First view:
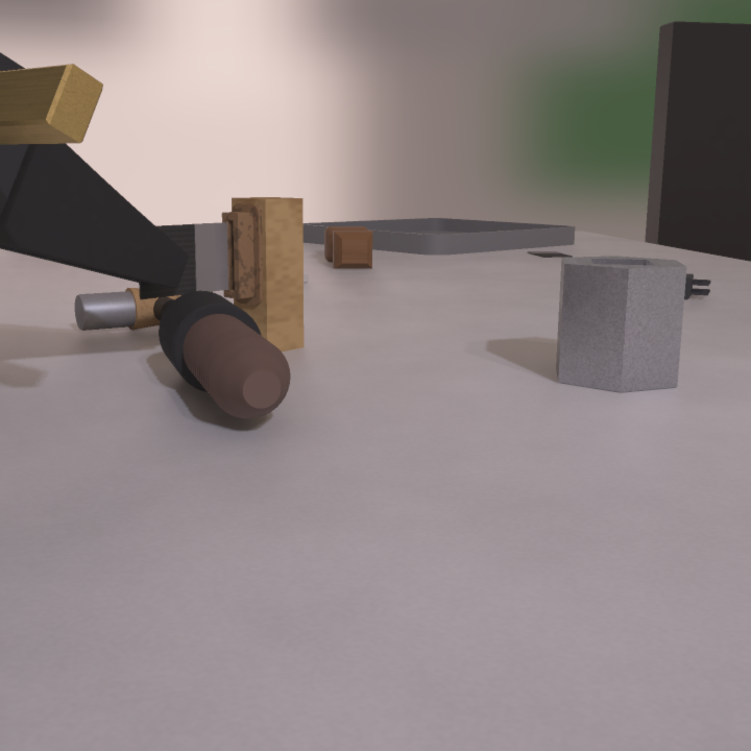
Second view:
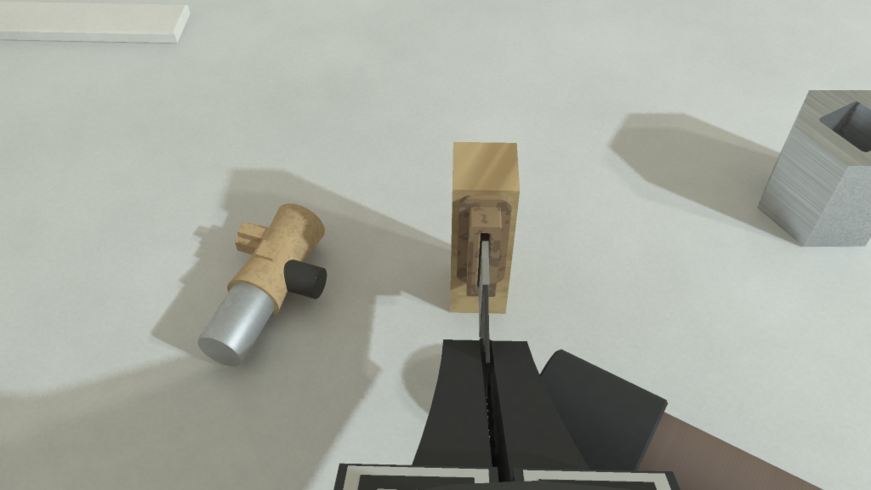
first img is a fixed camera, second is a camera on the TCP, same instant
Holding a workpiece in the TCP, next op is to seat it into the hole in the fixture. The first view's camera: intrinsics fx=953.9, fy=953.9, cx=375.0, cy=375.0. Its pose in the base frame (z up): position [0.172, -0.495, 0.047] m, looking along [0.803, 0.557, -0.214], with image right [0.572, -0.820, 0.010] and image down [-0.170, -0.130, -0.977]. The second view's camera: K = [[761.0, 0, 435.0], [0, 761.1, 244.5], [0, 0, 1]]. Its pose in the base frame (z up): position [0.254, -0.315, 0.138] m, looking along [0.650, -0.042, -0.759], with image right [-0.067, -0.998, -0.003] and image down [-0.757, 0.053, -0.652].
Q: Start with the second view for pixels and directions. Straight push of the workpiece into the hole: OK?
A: Yes. It's lined up and straight, so guide it straight in.
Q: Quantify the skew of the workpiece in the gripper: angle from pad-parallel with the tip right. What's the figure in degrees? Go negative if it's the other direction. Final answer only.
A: 0
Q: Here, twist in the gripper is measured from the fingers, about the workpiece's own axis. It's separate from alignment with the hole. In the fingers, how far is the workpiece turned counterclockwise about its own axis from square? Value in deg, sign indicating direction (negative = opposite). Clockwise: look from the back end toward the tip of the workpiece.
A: 0
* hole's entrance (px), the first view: (230, 255)
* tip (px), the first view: (226, 256)
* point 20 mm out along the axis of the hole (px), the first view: (164, 261)
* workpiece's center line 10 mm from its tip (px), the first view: (194, 258)
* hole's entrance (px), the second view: (483, 263)
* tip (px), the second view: (483, 269)
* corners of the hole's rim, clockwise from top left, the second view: (480, 234), (490, 234), (485, 290), (476, 290)
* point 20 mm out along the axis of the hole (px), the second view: (484, 352)
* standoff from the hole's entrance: 1.4 mm
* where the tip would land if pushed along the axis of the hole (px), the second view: (483, 263)
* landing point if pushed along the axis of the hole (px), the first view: (230, 255)
